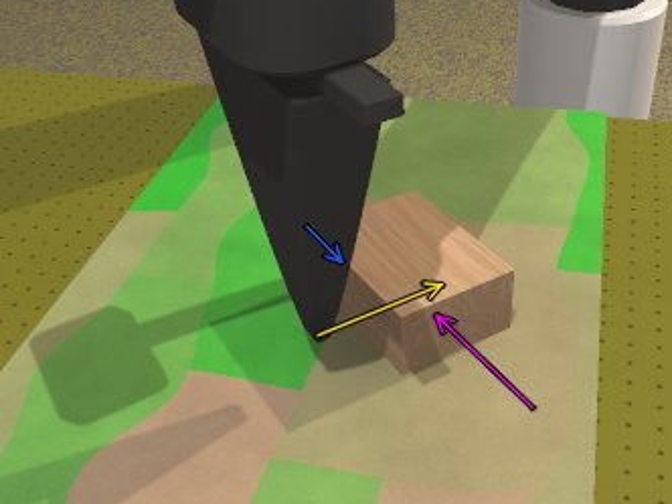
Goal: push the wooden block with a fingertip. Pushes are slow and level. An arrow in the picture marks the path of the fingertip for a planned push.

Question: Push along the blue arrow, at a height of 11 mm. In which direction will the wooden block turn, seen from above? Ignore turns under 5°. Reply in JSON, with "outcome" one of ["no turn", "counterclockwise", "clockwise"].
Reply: {"outcome": "counterclockwise"}
